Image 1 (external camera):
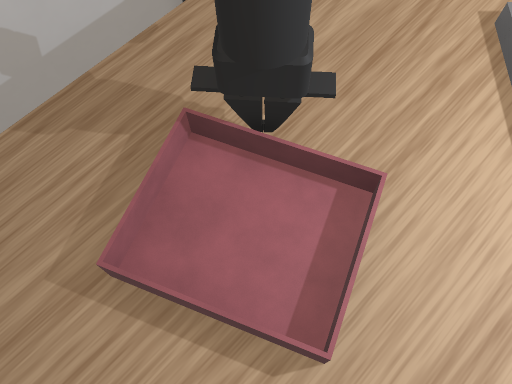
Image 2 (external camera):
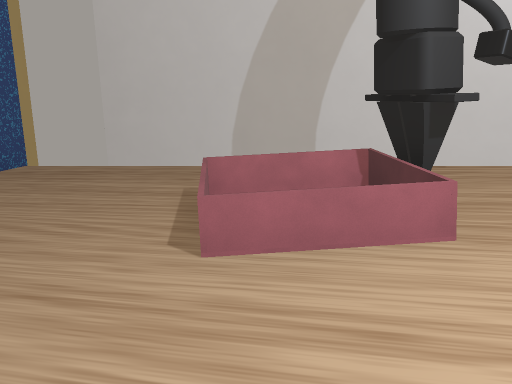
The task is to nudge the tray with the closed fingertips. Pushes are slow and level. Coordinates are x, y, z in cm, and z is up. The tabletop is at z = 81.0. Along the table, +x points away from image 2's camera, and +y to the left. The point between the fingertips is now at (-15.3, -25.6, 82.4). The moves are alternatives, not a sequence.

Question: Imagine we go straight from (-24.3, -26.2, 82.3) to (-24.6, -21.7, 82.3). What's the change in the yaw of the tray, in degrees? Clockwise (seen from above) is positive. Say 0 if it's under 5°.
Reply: 11

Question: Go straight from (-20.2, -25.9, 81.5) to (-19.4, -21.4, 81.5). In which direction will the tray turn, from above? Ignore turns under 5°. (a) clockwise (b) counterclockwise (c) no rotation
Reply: c

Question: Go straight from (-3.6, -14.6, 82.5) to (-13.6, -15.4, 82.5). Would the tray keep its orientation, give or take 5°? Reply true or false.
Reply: true
